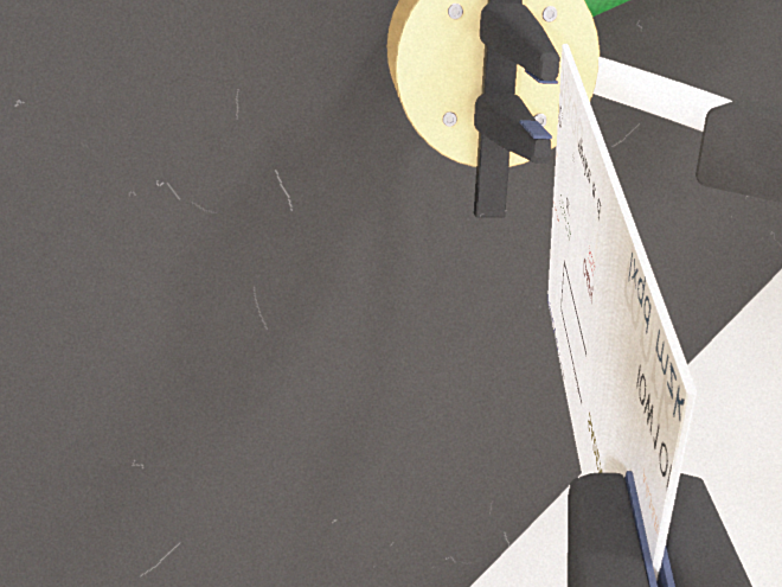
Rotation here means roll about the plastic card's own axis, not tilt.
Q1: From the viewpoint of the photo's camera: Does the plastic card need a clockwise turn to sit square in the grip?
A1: yes
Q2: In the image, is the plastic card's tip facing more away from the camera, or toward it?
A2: away
